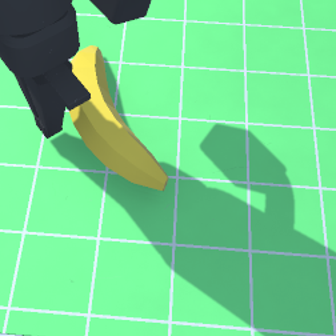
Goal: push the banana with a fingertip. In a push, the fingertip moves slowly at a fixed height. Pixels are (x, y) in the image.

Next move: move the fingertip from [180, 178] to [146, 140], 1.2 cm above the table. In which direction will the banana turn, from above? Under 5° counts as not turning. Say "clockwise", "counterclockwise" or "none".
none
